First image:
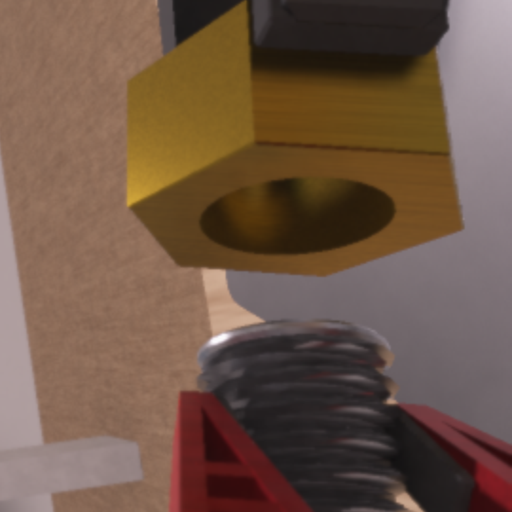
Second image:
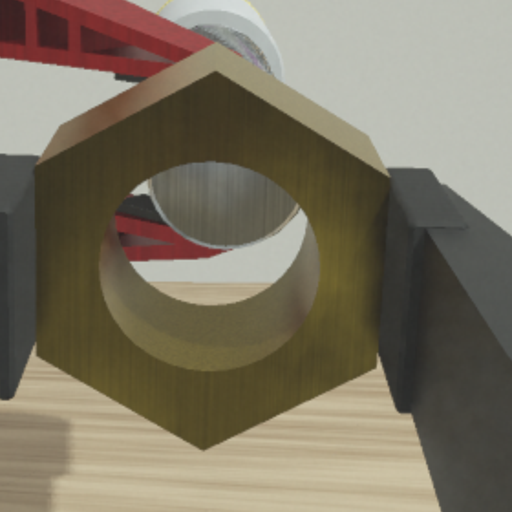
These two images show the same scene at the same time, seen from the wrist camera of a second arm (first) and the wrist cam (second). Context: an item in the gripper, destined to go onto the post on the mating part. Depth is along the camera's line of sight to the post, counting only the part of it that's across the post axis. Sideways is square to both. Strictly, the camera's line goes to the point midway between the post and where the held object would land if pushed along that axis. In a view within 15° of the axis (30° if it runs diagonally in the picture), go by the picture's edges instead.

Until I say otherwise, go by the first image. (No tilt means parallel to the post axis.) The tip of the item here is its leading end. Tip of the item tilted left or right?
Left
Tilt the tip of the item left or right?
Right
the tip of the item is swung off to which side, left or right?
left
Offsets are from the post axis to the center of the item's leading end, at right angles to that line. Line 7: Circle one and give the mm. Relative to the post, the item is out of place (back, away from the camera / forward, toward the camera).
Forward, toward the camera, 2 mm
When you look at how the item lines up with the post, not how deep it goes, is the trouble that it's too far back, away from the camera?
No
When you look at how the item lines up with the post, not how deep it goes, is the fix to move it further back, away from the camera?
Yes
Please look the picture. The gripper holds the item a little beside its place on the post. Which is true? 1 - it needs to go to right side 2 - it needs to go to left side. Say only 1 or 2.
2
